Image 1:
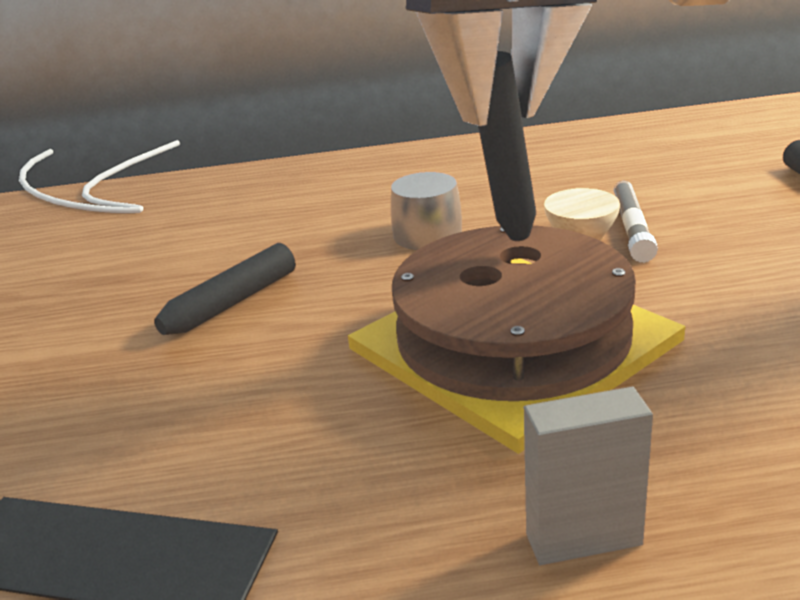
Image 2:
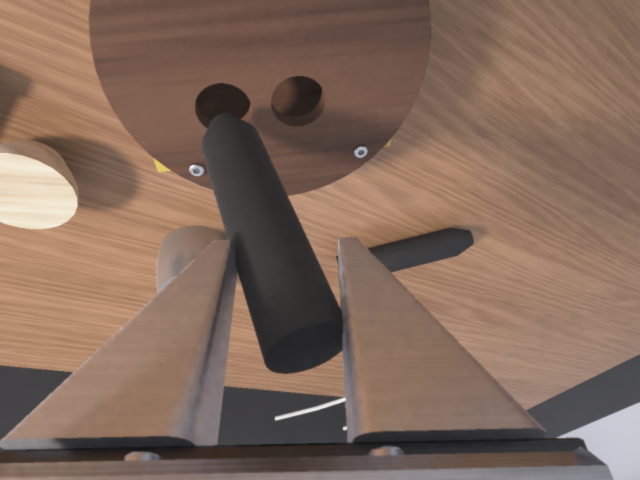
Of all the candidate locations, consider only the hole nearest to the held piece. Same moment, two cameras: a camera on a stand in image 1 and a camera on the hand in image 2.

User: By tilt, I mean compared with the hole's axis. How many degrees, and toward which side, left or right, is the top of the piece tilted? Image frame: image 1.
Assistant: 7.3 degrees, left
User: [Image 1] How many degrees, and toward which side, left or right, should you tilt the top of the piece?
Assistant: 7.3 degrees, right
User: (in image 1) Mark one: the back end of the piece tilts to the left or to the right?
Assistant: left
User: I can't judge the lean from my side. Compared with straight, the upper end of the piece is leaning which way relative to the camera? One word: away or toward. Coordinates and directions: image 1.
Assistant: toward
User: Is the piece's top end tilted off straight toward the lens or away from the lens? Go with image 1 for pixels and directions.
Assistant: Toward the lens, 7.4 degrees.
